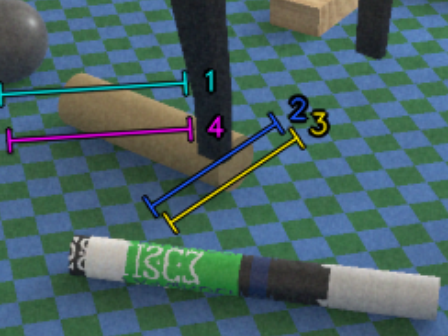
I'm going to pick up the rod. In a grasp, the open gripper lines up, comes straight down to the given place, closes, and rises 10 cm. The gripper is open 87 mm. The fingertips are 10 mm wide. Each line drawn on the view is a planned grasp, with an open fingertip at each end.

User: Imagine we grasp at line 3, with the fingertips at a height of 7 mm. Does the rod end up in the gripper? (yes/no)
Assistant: yes
